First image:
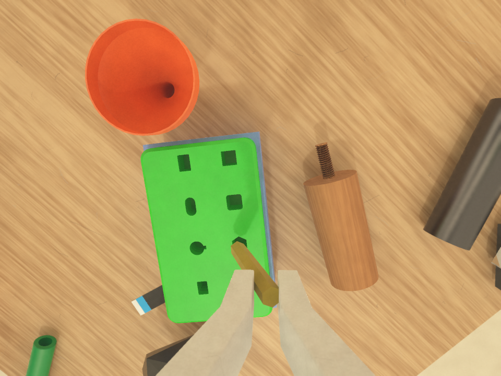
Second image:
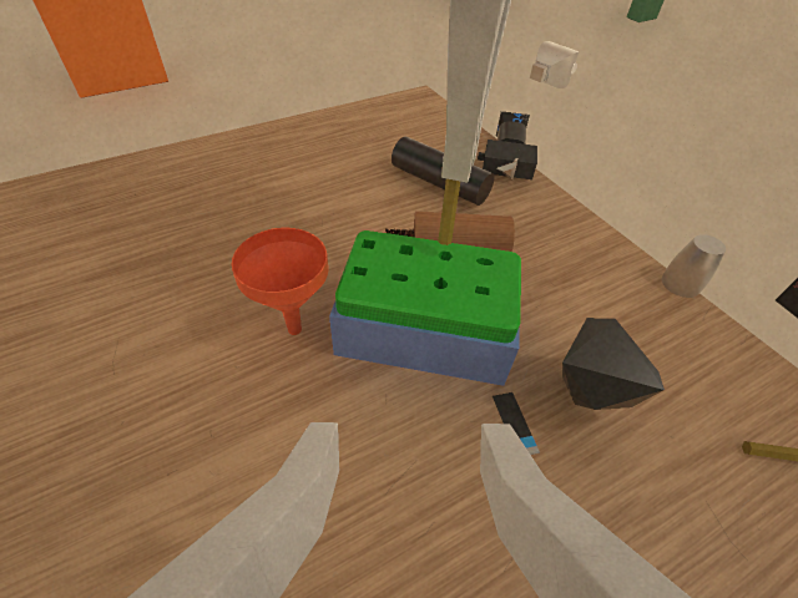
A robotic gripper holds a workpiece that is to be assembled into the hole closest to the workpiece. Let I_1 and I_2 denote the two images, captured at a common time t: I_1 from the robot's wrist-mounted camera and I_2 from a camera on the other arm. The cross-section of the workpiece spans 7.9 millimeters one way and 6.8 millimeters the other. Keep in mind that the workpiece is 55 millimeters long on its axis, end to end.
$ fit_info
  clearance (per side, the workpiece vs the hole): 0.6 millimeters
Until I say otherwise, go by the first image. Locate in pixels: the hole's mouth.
(239,244)
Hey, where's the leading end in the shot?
(237,248)
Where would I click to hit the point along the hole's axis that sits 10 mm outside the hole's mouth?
(238,251)
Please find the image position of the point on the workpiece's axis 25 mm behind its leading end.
(249,266)
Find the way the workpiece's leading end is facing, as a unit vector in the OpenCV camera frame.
[-0.26, -0.13, 0.96]
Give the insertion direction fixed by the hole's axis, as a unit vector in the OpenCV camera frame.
[0.05, -0.18, 0.98]
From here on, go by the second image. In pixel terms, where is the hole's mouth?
(445,255)
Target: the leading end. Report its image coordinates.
(444,242)
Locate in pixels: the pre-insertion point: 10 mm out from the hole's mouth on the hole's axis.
(447,243)
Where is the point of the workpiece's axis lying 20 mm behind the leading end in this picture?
(449,209)
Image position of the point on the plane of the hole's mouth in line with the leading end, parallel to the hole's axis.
(442,255)
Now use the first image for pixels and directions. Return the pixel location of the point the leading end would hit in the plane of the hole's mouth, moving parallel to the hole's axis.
(239,241)
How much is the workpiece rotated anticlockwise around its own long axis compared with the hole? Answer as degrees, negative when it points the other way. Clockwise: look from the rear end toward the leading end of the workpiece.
-3
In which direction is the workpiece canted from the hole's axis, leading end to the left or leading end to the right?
Left
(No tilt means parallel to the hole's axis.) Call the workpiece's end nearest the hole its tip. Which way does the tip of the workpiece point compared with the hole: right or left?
Left
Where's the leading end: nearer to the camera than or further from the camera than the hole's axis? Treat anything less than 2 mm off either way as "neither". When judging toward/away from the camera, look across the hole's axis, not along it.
neither
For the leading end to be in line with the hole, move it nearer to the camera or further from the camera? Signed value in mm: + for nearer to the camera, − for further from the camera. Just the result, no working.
-1.5
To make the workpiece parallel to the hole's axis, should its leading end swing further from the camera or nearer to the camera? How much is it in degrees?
7° nearer
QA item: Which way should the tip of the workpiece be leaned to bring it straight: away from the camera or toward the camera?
The tip should be leaned 7° toward the camera.
